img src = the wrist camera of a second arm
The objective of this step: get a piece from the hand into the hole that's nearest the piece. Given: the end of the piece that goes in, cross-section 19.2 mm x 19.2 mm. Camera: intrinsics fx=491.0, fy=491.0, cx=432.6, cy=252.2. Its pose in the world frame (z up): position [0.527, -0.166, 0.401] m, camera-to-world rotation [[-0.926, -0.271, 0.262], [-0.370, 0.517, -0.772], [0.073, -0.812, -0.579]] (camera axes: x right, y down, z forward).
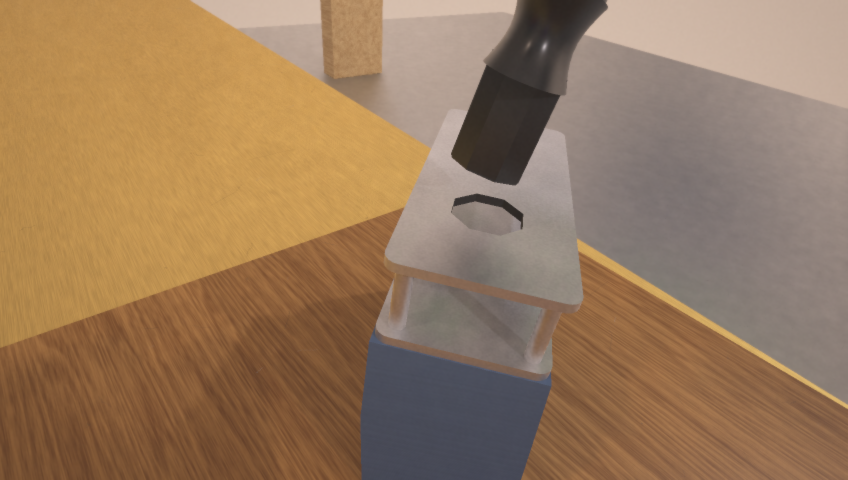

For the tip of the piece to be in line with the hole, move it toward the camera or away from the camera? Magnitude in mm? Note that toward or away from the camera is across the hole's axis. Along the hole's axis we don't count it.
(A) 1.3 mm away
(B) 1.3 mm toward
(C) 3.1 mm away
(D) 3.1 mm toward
C

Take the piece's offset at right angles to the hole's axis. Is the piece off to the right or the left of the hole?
It's off to the left.

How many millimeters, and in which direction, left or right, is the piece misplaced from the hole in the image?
3.8 mm, left

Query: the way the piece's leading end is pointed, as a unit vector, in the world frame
[0.21, 0.23, -0.95]

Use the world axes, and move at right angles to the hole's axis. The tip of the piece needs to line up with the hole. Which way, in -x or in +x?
-x

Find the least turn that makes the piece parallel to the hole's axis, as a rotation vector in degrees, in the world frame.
[-12, 8, -1]

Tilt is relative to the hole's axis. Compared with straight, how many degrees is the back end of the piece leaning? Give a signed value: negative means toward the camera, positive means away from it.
+11°

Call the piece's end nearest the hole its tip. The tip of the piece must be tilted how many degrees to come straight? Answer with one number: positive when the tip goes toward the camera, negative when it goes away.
-11°

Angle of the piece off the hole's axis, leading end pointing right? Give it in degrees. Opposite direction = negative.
-10

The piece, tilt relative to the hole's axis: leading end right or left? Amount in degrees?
left, 10 deg

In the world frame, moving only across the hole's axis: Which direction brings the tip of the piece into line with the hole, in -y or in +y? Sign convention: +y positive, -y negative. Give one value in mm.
-3.7

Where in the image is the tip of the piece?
(485, 168)

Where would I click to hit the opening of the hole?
(487, 213)

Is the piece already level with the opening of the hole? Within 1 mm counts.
no

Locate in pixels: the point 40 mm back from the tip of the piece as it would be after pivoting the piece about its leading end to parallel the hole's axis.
(524, 5)

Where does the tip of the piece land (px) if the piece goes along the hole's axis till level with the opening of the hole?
(473, 215)
